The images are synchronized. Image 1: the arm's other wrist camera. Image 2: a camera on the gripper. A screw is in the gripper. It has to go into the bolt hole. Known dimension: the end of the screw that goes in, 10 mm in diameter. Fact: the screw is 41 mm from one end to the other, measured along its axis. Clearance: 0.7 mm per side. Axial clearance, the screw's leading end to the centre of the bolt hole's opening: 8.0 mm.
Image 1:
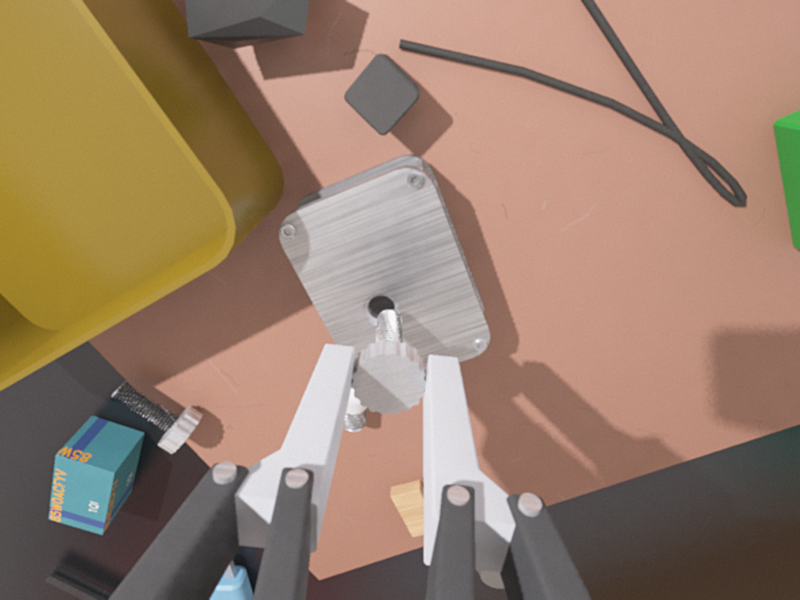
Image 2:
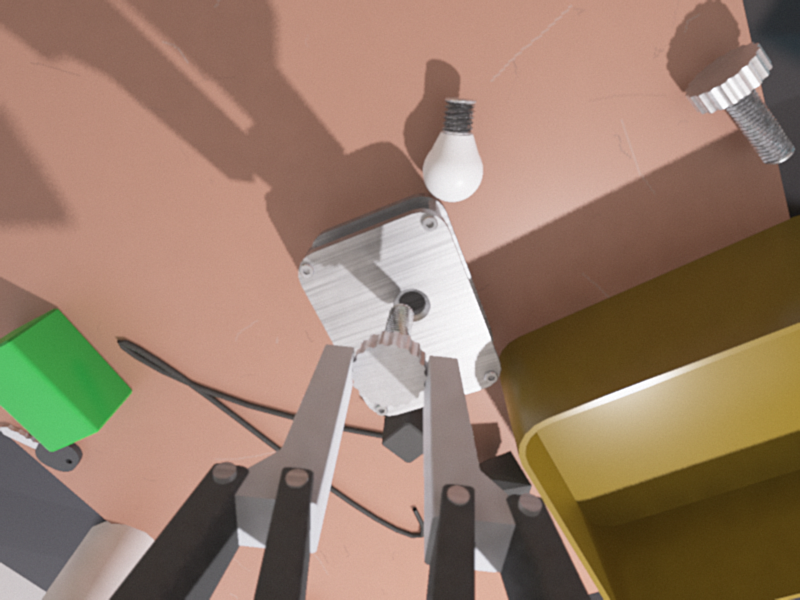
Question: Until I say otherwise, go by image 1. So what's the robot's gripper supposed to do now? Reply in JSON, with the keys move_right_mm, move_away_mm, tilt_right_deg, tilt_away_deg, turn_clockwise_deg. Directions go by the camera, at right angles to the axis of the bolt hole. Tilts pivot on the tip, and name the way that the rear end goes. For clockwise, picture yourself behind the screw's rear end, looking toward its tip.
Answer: {"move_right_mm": -3.9, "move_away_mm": 0.4, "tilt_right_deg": -3, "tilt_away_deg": 0, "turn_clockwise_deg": 0}

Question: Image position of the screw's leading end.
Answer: (389, 320)

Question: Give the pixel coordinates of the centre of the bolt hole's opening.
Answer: (381, 310)

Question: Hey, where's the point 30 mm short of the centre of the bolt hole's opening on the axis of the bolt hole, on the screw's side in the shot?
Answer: (374, 350)

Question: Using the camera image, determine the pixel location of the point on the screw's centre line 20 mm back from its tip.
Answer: (389, 348)

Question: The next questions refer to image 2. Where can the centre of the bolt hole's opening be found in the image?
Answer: (411, 305)

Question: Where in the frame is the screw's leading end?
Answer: (401, 314)

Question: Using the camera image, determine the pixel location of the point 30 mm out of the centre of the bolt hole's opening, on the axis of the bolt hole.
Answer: (410, 345)

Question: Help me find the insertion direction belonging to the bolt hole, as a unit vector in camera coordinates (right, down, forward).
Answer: [0.05, -0.45, 0.89]

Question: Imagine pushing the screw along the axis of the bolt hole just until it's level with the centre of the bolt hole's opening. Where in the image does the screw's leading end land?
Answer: (402, 305)

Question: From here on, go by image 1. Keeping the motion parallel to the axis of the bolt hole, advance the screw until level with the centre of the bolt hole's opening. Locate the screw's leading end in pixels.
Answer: (390, 310)
